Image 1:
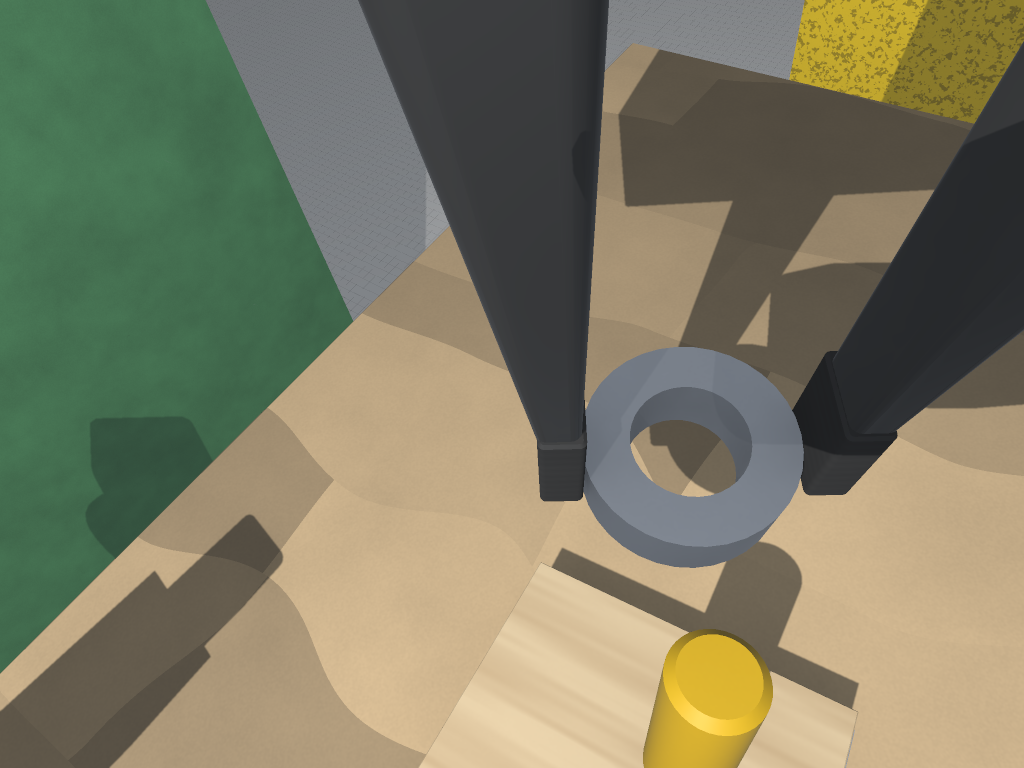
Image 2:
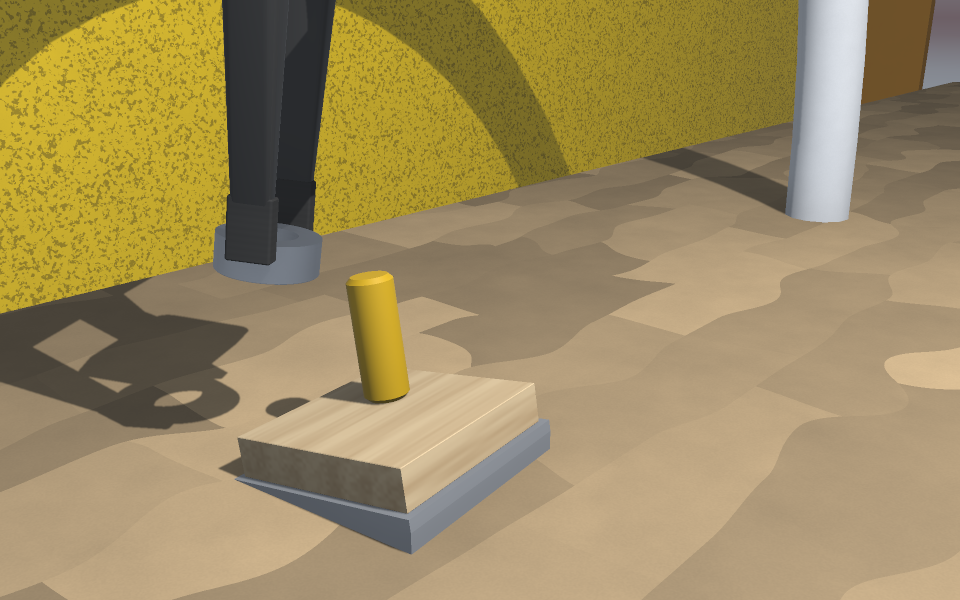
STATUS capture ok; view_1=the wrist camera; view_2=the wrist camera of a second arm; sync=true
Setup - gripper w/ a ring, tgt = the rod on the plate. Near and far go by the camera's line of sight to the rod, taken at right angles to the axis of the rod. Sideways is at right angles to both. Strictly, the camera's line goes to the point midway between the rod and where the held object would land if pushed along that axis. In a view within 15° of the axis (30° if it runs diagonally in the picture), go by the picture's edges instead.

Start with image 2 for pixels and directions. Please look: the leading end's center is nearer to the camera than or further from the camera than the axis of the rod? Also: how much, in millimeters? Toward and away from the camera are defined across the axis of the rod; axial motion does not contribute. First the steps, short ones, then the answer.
Image 2: leading end at (266, 270), rod at (368, 275)
Image 1: leading end at (679, 469), rod at (719, 675)
Let g be the gap along the axis, d the offset away from image 2's camera, and s the offset to the right in image 2
s ≈ -33.2 mm
In image 2 it looks 6.9 mm out along the axis: 0.98 g + 0.19 d + 0.01 s = 6.9
In image 1 it looks -18.1 mm across the axis (right is positive): 0.68 d + 0.73 s = -18.1
Solving: g = 5.6 mm, d = 9.0 mm
Answer: 9.0 mm further
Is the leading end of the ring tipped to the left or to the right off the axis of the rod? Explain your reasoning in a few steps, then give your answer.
Leading end at (266, 270)
10 mm back along its center line: (268, 241)
If it were straight, that would be at (261, 241)
The difference has a component of 7.4 px to the right
At about 3.04 px/mm, that's 7.4 / 3.04 = 2.4 mm
Its rear end leans asin(2.4 / 10) = 14° that way, so its leading end points to the left
Answer: left
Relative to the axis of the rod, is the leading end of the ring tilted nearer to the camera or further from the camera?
further
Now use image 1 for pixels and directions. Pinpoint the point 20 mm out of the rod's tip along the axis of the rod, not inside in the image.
(742, 614)
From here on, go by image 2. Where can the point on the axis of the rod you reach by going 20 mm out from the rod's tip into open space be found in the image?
(359, 216)
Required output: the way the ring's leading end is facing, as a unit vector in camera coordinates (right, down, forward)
[-0.14, 0.95, 0.27]
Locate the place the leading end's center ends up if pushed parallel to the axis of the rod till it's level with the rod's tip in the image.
(269, 285)
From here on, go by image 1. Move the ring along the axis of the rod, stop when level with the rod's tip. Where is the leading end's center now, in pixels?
(676, 487)
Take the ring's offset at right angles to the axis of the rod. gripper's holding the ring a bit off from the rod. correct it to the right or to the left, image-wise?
to the right
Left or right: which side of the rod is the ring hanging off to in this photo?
left
